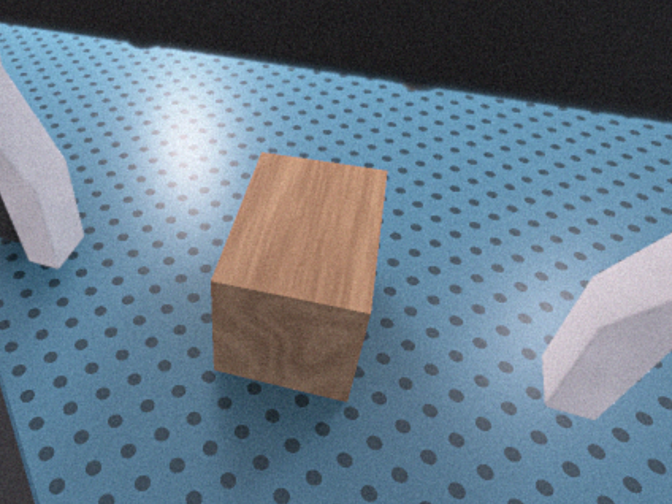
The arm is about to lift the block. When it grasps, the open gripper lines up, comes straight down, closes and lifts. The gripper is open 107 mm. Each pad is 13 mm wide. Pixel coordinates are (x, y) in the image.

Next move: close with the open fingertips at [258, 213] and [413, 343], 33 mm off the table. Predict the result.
A finger hits the block on the way in.
